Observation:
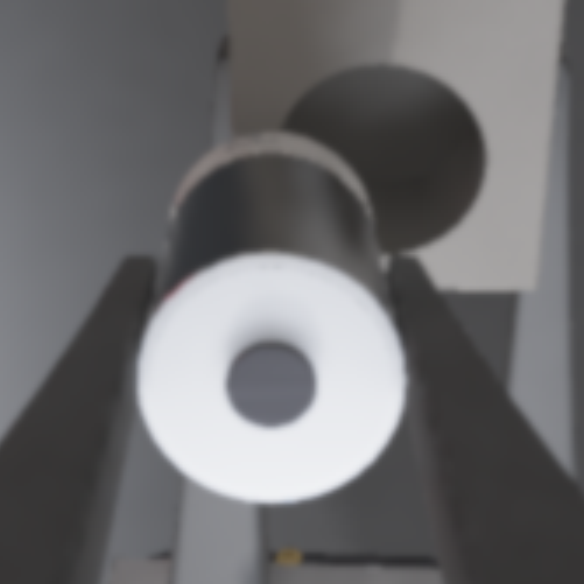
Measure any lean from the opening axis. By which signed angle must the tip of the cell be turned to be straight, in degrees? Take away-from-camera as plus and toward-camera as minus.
-11°
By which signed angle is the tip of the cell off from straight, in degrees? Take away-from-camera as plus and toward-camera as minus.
+11°
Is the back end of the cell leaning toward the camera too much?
Yes
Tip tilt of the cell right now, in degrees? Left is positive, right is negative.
+3°
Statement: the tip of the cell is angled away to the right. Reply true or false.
false
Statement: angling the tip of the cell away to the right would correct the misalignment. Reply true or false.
true
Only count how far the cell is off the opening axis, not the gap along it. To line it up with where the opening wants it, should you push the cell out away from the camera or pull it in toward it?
Pull in
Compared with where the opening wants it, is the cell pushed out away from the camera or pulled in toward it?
Pushed out
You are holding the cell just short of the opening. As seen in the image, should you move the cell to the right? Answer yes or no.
Yes
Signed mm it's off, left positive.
13.4 mm
